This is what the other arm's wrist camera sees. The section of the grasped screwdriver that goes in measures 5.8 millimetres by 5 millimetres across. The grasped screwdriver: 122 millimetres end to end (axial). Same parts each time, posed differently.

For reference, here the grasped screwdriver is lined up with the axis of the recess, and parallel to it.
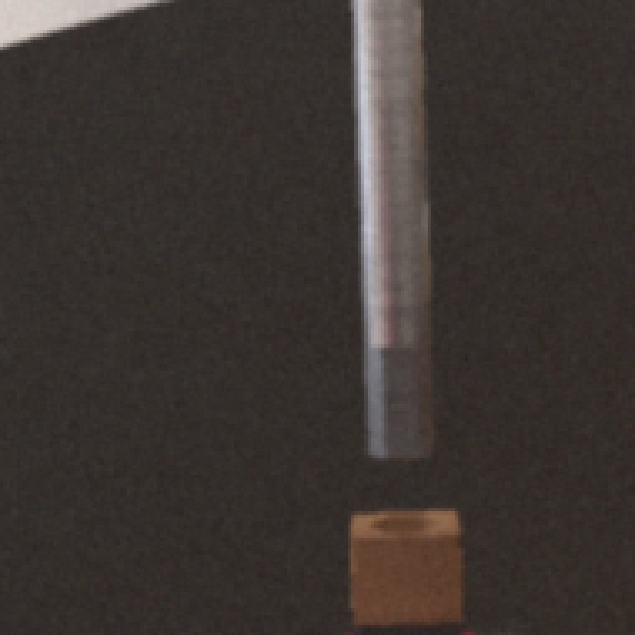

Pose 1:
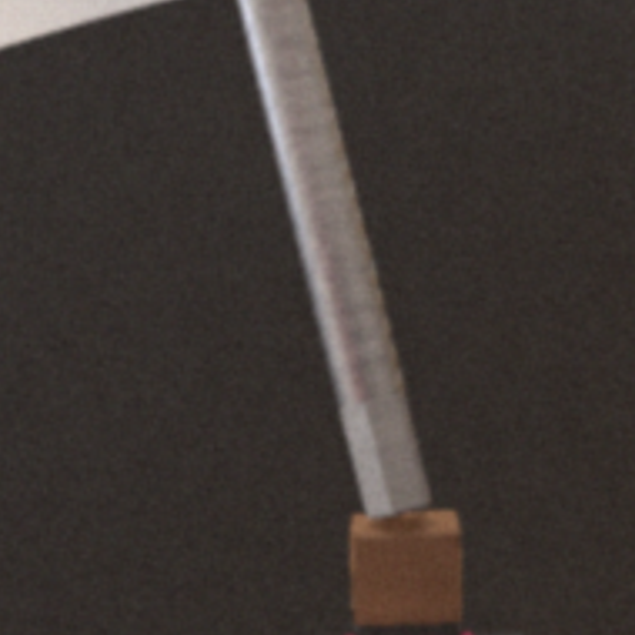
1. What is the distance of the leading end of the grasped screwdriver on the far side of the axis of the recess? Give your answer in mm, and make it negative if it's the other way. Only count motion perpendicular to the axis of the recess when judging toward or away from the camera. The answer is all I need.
-4.6
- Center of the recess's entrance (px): (404, 524)

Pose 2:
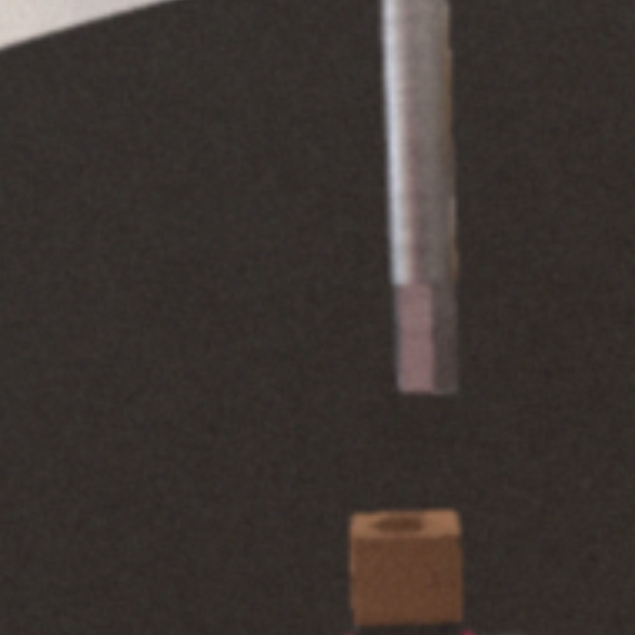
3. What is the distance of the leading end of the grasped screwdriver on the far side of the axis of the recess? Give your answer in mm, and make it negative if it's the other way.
+3.2
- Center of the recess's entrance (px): (404, 524)

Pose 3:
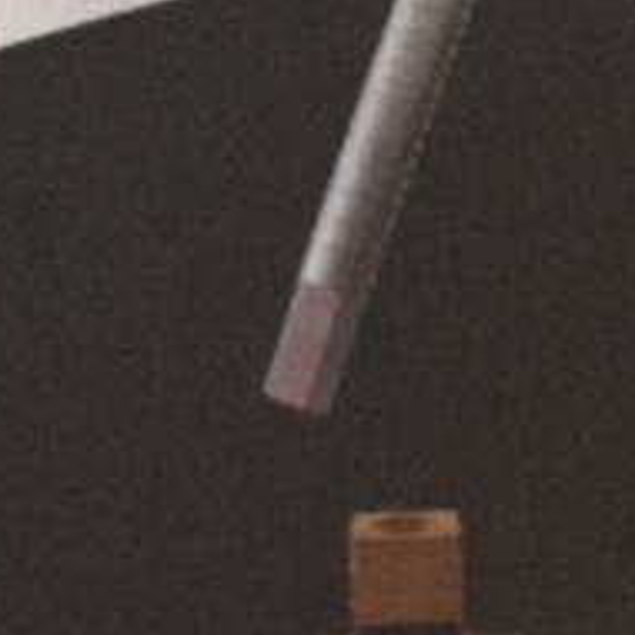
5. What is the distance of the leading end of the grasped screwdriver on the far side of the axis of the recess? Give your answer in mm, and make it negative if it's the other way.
-7.4
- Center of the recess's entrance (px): (404, 524)

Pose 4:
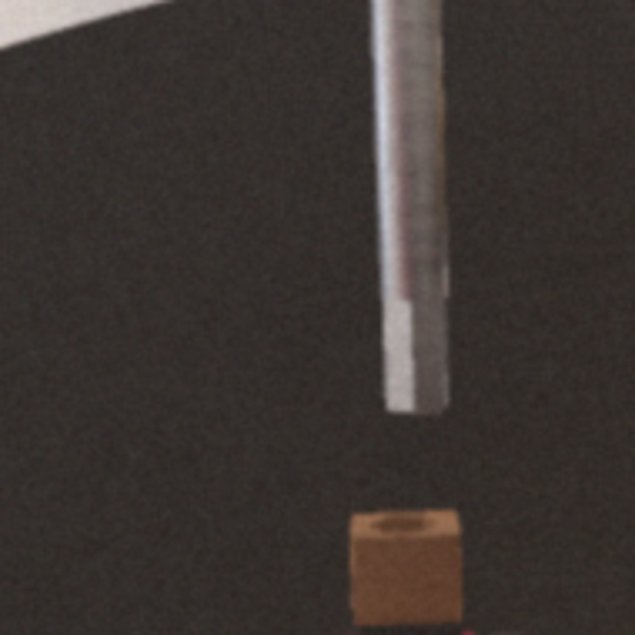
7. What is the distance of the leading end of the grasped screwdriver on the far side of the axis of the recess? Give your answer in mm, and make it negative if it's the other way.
+0.3
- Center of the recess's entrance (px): (404, 524)

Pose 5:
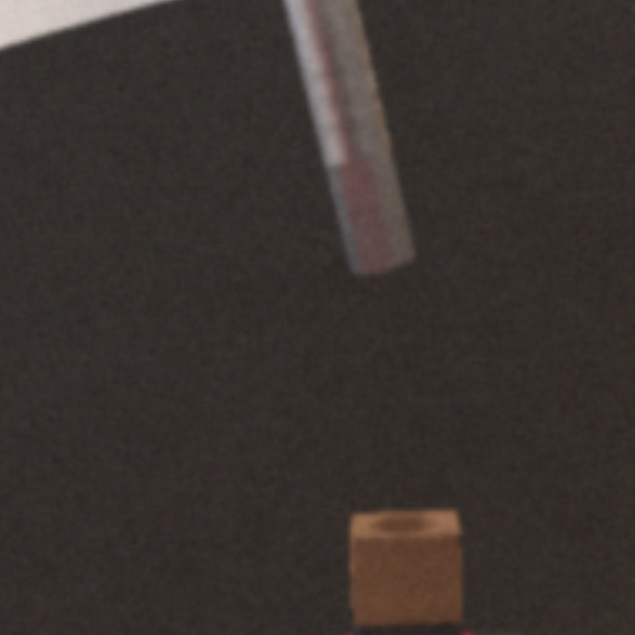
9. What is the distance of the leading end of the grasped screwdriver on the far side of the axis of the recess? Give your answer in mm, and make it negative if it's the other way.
+0.9
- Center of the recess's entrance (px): (404, 524)

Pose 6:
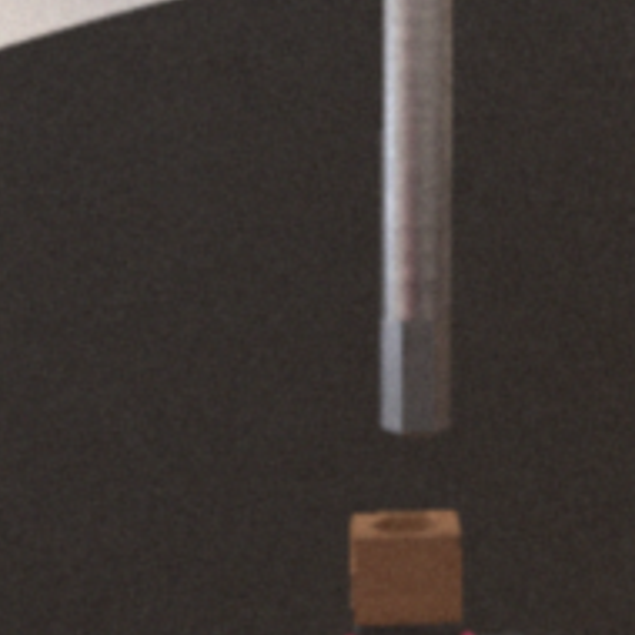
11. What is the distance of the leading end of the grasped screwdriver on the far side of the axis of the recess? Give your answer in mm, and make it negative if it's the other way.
-0.4
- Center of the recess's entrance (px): (404, 524)

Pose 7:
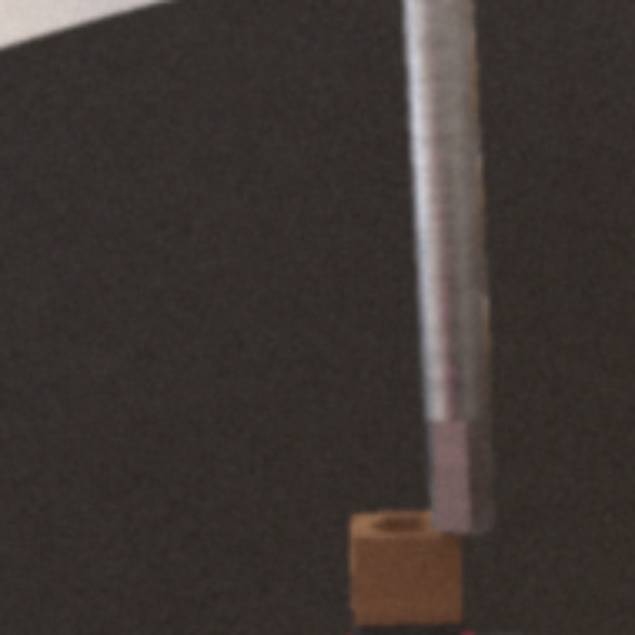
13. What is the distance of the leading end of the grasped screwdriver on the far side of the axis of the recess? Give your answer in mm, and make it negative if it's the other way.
-3.1
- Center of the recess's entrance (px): (404, 524)
